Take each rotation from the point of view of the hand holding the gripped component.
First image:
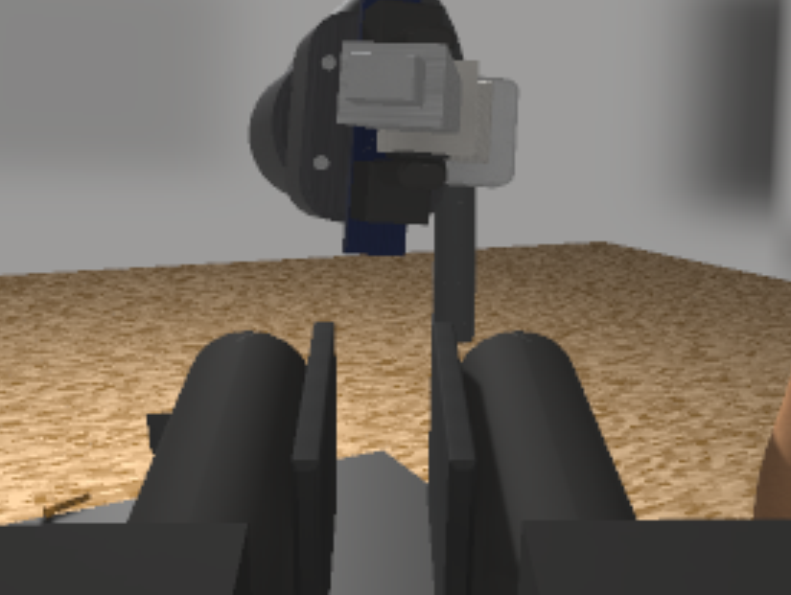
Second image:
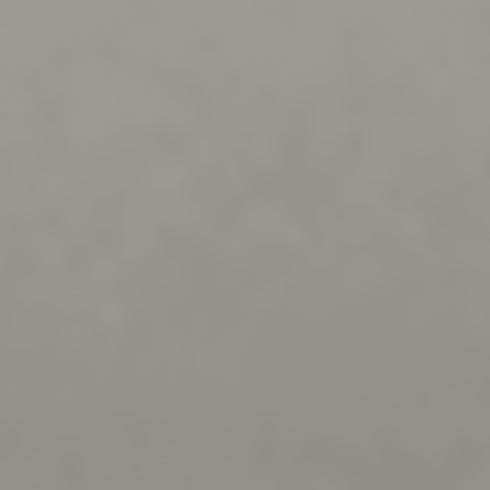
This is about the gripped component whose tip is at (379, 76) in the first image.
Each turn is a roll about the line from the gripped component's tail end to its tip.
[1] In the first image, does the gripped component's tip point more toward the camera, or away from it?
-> toward

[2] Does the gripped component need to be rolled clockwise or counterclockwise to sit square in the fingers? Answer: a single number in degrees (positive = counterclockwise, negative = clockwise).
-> 0
